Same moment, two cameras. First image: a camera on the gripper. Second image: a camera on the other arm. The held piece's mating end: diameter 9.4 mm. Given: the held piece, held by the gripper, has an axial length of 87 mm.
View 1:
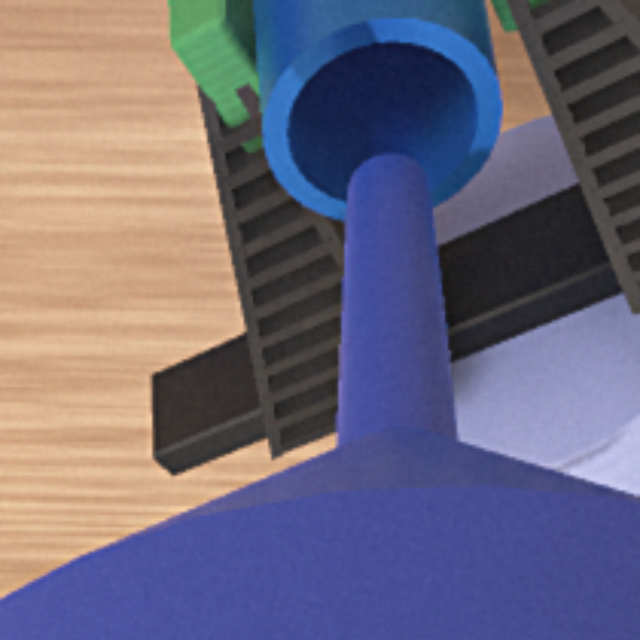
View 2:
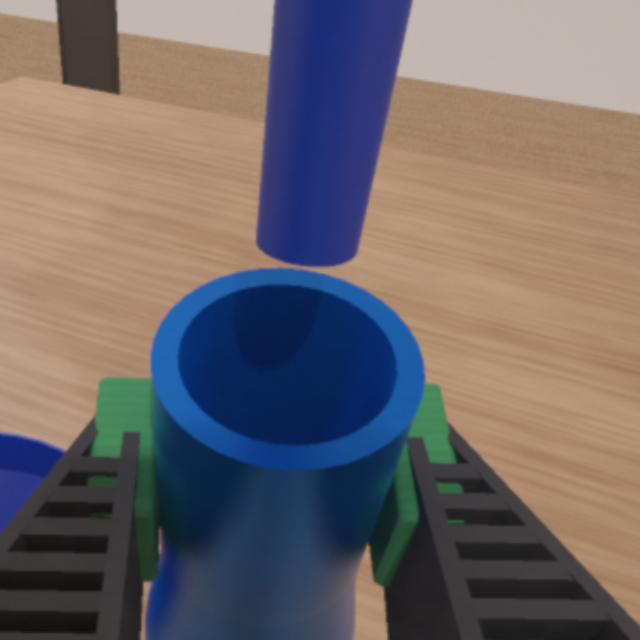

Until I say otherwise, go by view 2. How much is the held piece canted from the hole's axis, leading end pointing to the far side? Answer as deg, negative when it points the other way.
-14
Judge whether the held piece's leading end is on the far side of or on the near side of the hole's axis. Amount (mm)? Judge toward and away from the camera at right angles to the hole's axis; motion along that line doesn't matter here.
Far side, 2 mm
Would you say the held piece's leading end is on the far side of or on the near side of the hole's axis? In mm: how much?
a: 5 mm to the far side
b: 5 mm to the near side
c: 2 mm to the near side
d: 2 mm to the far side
d
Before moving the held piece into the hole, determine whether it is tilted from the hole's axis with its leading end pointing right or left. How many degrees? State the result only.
0°
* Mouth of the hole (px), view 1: [382, 128]
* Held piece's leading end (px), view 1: [388, 194]
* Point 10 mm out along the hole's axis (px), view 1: [392, 209]
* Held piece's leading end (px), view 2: [306, 244]
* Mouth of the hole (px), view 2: [287, 358]
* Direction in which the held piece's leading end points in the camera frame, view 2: [-0.06, 0.76, 0.64]
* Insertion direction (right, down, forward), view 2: [-0.02, 0.58, 0.81]
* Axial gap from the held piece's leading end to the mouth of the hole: 10 mm
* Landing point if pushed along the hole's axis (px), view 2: [291, 343]
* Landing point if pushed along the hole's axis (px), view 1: [379, 112]
